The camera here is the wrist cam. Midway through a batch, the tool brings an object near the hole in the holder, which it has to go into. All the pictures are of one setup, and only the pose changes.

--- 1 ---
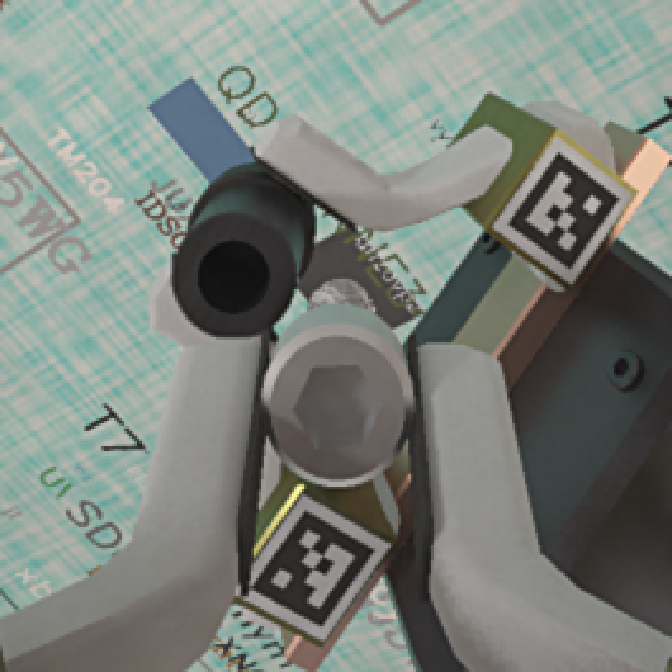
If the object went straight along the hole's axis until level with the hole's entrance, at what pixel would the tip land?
[341, 309]

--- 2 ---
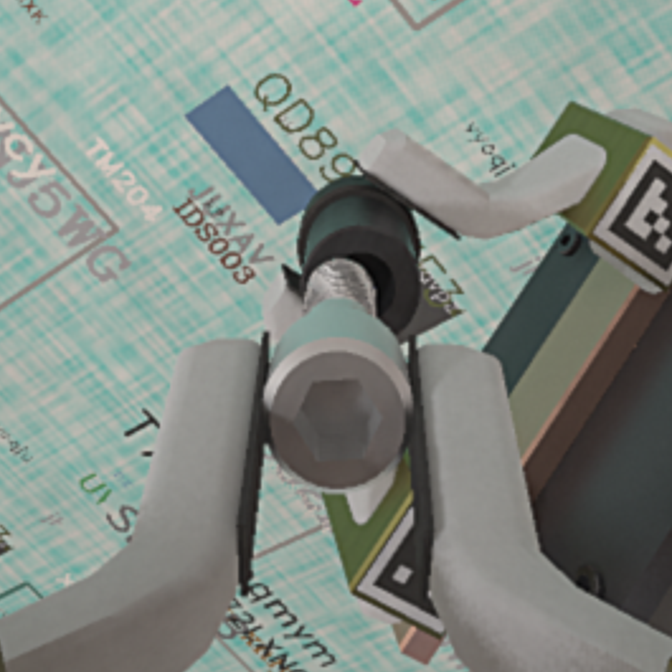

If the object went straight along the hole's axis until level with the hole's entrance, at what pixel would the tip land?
[340, 275]
